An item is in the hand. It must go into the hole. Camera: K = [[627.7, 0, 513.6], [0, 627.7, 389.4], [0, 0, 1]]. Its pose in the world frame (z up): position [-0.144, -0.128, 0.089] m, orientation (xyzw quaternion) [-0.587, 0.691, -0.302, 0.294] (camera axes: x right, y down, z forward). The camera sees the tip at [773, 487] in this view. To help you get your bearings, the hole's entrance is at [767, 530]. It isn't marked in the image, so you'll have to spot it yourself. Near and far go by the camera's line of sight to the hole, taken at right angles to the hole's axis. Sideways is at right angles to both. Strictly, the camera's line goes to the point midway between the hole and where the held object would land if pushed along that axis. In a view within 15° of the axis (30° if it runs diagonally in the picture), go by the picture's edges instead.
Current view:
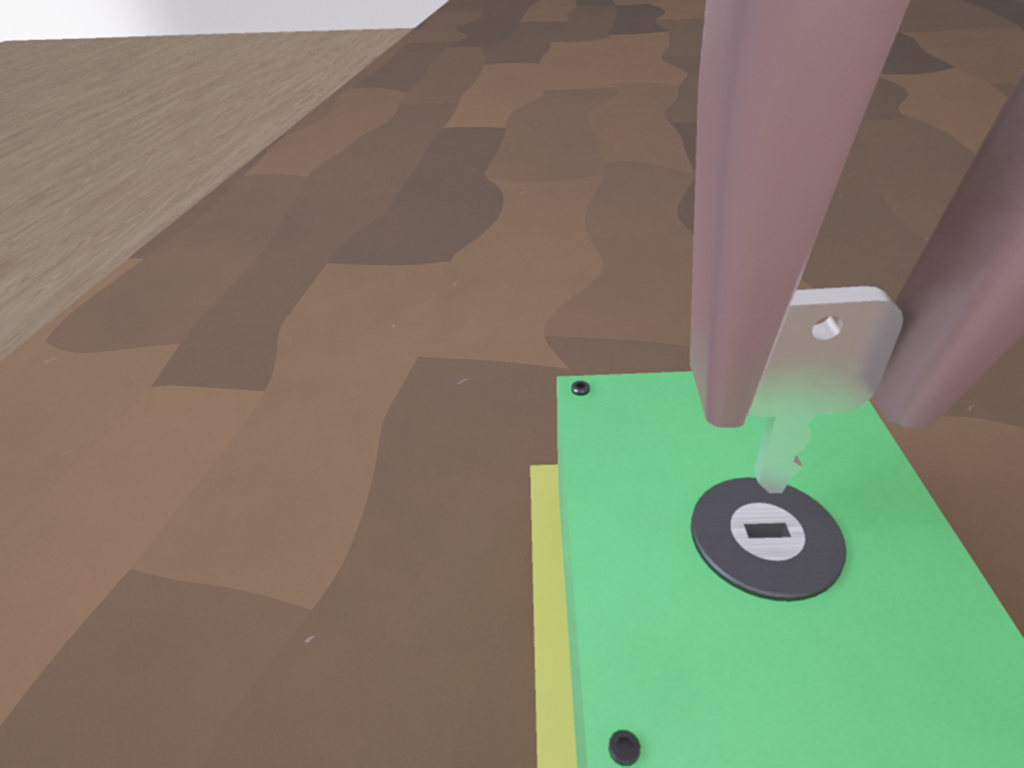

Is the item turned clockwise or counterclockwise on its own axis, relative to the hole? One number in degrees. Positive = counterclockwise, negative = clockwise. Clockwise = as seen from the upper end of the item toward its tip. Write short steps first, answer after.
Across its tip, its midline runs from [767, 487] to [779, 487]
Matched to the hole, that would run from [767, 487] to [779, 487]
So it's rolled about 0°
Answer: 0
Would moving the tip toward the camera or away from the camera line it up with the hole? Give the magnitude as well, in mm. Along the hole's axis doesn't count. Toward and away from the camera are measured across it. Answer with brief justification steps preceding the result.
Tip at [773, 487], hole at [767, 530]
Gap along the axis ≈ 10.8 mm
Pushed straight in, it lands at [761, 524]
Its miss has a component of 3.4 px away from the camera
Scale that way ≈ 4.02 px/mm
Offset = 3.4 / 4.02 = 0.8 mm
Answer: 0.8 mm toward
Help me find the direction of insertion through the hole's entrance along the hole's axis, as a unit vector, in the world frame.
[0.00, 0.00, -1.00]
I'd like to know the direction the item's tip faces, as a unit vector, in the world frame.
[-0.01, -0.02, -1.00]
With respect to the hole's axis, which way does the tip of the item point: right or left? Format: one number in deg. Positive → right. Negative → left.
1
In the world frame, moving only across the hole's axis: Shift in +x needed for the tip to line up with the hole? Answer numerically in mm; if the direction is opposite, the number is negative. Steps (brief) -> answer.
Move right ≈ 1.3 mm, along [-0.61, -0.79, 0.00]
Move away from the camera ≈ -0.8 mm, along [0.79, -0.61, 0.00]
x: 1.3 × -0.61 + -0.8 × 0.79 = -1.4 mm
Answer: -1.4
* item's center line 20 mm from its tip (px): [798, 403]
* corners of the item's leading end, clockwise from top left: [765, 481], [777, 481], [782, 492], [769, 493]
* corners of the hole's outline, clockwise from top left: [743, 523], [785, 522], [791, 537], [748, 538]
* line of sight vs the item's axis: 44°
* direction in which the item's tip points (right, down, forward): [0.07, 0.76, 0.64]
